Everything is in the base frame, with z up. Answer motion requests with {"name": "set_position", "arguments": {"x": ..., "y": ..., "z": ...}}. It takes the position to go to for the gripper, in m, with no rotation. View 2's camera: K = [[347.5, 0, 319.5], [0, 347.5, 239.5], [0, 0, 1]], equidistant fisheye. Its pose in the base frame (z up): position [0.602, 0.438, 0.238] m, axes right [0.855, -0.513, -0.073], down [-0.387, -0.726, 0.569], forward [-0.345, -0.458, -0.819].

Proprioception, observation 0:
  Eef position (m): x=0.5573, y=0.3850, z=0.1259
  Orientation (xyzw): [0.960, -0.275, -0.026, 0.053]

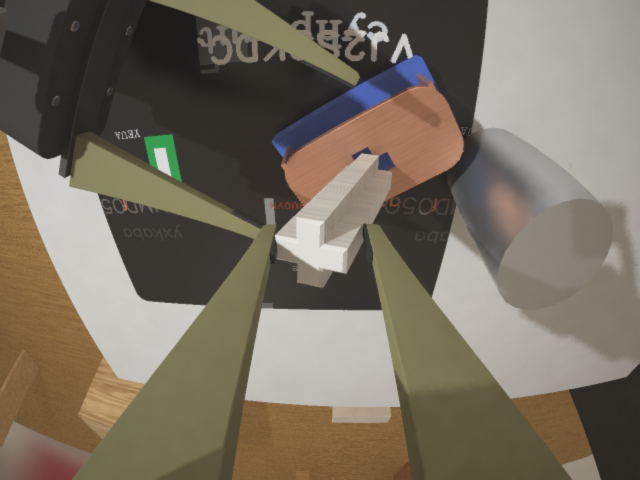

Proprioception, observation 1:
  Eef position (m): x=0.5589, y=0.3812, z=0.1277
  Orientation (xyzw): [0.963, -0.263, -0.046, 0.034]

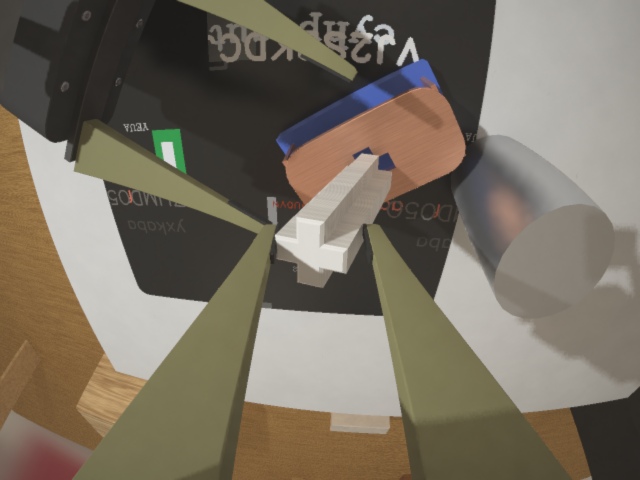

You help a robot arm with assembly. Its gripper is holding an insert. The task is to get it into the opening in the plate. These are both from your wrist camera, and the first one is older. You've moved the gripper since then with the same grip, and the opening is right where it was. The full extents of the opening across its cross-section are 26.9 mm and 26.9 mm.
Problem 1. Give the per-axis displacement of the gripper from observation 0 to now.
x=0.0016, y=-0.0038, z=0.0018
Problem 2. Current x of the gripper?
0.5589
